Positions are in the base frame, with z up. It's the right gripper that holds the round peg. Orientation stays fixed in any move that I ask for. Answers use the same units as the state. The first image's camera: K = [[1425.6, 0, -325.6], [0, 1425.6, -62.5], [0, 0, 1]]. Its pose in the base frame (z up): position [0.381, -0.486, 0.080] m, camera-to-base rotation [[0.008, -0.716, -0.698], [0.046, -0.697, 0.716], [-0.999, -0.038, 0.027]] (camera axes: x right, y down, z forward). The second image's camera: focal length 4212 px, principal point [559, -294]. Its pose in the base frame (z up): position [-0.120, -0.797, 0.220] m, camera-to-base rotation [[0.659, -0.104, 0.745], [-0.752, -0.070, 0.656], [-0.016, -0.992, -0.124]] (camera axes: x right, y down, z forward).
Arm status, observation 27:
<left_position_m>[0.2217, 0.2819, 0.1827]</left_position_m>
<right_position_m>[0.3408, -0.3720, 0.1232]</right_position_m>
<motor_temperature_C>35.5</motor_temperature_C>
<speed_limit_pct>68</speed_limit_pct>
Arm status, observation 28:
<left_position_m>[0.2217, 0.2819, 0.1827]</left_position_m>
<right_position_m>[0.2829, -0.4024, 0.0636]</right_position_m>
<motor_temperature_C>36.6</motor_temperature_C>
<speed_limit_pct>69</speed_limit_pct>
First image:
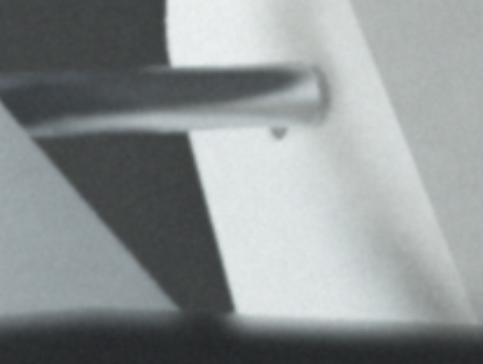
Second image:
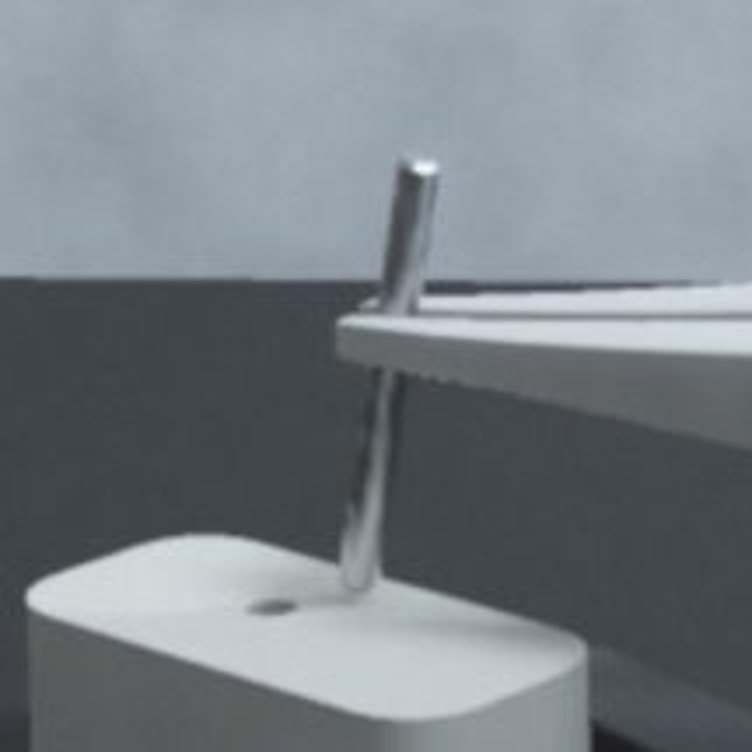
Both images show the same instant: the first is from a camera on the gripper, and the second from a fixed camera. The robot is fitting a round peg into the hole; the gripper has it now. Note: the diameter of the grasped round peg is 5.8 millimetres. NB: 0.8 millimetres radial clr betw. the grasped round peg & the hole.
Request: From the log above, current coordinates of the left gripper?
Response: [0.2217, 0.2819, 0.1827]
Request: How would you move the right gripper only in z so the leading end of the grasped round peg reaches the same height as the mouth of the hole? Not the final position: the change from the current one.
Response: [0.0000, 0.0000, -0.0018]
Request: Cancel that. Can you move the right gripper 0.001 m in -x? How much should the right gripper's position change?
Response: [-0.0010, 0.0000, 0.0000]
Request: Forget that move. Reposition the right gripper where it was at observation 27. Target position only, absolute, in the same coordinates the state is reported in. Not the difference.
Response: [0.3408, -0.3720, 0.1232]
